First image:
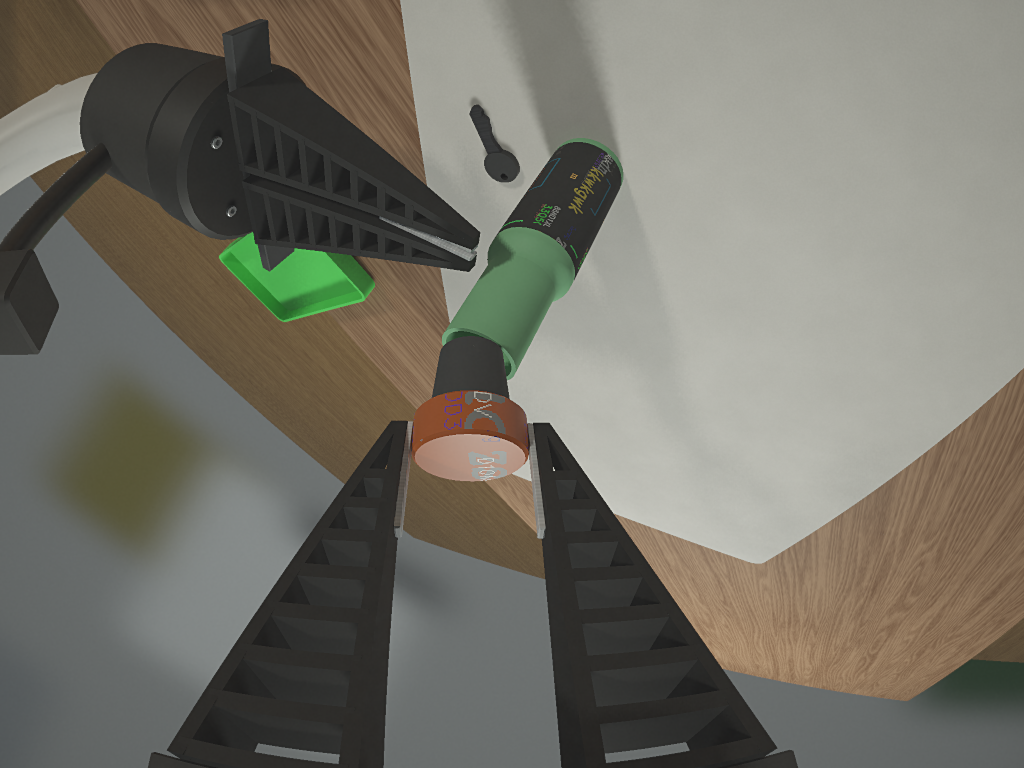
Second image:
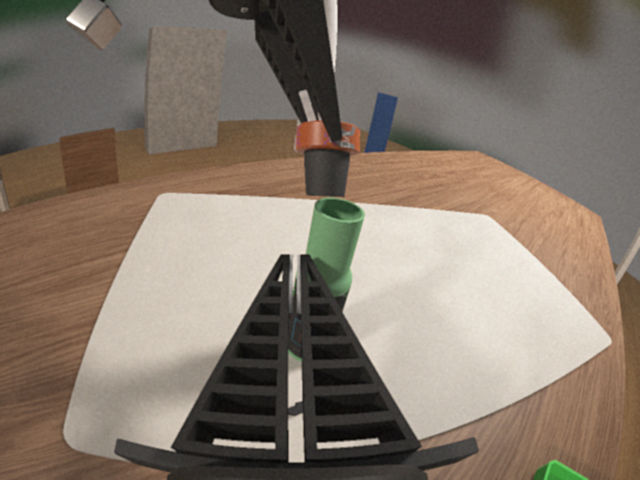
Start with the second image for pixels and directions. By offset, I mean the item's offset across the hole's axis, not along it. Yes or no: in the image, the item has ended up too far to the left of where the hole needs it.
Yes
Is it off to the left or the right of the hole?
left
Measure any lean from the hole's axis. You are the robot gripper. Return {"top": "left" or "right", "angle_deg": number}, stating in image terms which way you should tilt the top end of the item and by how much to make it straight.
{"top": "right", "angle_deg": 9}
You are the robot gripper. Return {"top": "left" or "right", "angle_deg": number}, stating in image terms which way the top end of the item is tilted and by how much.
{"top": "left", "angle_deg": 9}
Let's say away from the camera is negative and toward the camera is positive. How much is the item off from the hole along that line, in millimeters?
+2 mm
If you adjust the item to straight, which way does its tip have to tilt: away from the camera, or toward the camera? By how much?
Away from the camera, 24 degrees
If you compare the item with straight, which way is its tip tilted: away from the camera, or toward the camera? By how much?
Toward the camera, 24 degrees
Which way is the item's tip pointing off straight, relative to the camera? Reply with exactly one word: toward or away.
toward
